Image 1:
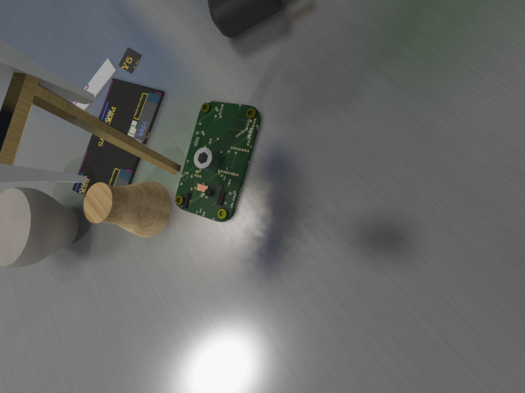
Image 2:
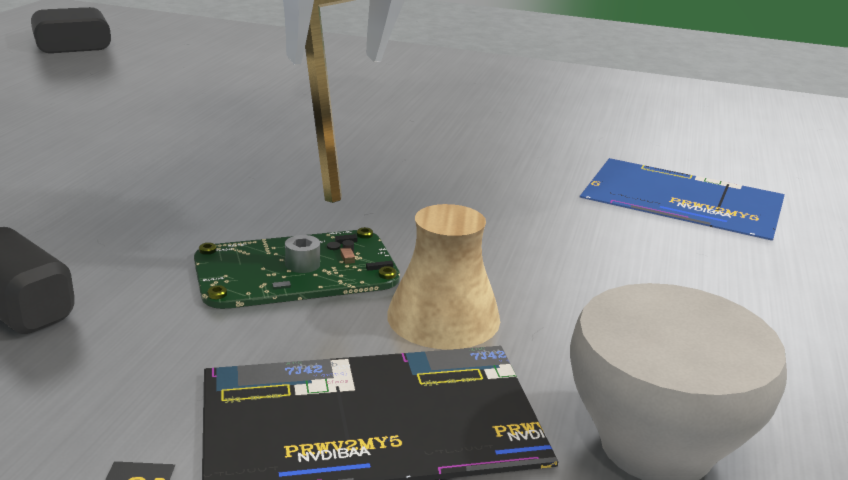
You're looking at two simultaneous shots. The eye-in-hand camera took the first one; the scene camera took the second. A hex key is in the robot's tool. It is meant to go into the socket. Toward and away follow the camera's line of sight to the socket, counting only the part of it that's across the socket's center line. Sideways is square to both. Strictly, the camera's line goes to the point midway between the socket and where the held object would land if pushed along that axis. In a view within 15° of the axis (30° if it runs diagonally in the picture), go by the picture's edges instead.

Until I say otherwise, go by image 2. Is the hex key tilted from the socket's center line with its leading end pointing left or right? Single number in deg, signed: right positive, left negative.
6
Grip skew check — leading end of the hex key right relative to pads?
yes
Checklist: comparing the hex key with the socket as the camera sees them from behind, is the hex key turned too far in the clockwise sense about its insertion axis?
No
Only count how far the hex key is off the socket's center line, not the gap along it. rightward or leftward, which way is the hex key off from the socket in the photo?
rightward
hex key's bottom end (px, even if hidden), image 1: (176, 169)
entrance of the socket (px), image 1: (202, 157)
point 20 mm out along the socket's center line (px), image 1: (181, 148)
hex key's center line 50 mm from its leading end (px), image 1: (93, 124)
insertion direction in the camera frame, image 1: [0.39, 0.12, 0.91]
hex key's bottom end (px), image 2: (333, 199)
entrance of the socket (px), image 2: (302, 242)
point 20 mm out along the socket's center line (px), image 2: (301, 194)
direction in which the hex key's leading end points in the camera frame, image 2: [0.06, 0.87, 0.49]
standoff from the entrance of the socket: 17.5 mm
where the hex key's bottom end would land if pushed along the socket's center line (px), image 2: (333, 241)
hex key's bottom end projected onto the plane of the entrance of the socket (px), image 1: (195, 175)
